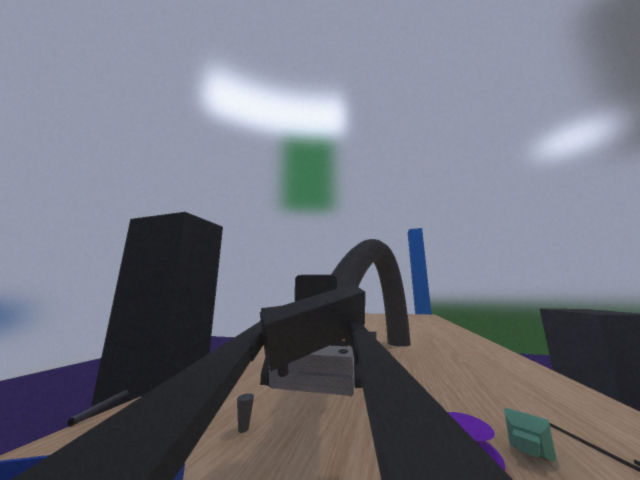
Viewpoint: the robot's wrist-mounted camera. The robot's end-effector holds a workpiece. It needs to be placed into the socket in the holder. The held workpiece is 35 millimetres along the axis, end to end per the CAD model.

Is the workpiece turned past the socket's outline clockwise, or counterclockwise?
counterclockwise
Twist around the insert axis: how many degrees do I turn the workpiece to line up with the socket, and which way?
39°, clockwise
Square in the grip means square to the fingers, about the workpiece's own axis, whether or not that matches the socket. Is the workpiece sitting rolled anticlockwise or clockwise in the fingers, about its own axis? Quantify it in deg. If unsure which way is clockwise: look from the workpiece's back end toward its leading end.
Anticlockwise, 31°
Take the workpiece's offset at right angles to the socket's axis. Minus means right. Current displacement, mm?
-4.5 mm
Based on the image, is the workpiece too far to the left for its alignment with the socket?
No
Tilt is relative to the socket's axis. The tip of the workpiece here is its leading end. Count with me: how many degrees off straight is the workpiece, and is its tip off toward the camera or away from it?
15 degrees, away from the camera.
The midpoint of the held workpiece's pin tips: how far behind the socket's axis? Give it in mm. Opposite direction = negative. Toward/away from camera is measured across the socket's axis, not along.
-17.5
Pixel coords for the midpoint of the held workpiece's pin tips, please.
(318, 357)
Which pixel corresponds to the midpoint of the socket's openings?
(310, 349)
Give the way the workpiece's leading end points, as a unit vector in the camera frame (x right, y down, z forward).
[0.02, 0.96, 0.27]
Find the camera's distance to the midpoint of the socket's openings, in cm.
15.1 cm
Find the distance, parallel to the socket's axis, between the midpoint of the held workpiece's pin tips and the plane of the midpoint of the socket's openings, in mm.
4.2 mm
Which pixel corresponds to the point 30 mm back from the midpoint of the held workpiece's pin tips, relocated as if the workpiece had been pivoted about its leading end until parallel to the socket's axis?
(317, 302)
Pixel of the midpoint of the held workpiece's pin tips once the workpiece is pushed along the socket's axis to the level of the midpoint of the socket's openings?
(319, 364)
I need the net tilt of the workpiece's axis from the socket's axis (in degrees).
15°
